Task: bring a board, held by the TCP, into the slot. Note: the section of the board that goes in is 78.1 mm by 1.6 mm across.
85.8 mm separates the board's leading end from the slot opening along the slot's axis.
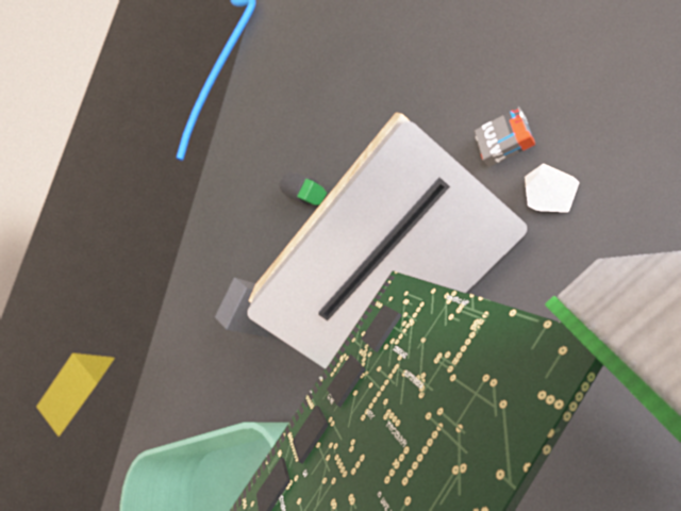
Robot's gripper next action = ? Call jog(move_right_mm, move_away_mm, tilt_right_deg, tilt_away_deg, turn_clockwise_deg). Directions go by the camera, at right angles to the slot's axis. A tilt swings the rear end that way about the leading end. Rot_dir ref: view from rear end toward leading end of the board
jog(26.8, -3.9, -17, 15, 1)
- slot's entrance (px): [380, 254]
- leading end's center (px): [309, 397]
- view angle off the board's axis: 26°
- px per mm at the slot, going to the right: 2.3
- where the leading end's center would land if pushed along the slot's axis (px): [320, 267]
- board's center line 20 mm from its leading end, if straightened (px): [303, 461]
